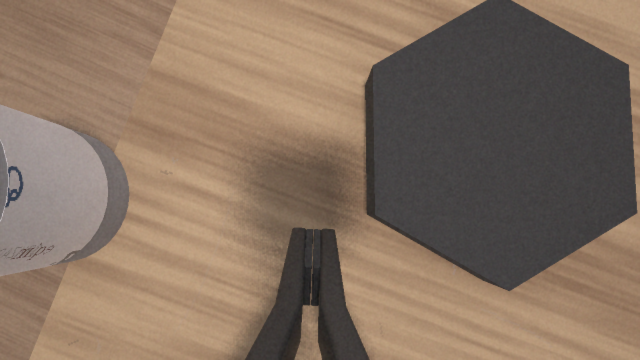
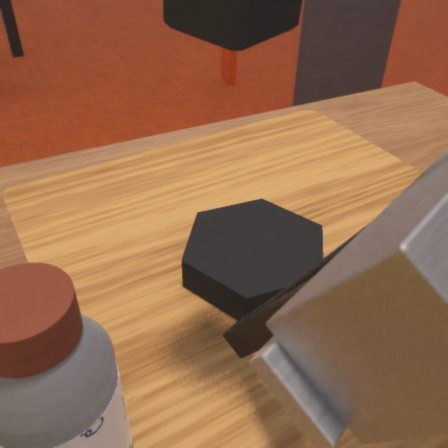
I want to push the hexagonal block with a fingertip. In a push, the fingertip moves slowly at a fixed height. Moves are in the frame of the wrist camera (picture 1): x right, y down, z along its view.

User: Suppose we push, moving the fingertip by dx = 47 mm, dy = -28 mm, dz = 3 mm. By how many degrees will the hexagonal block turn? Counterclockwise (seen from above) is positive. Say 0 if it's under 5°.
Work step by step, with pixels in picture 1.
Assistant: The push goes from [312, 247] to [474, 149].
In picture 1, it goes mostly right.
The center of mass is at [490, 143]. Projected to the push's height, it's at [495, 141].
The push's line passes through the center of mass.
Pushing right, through the center of mass, slides it with almost no turn.
Answer: 0
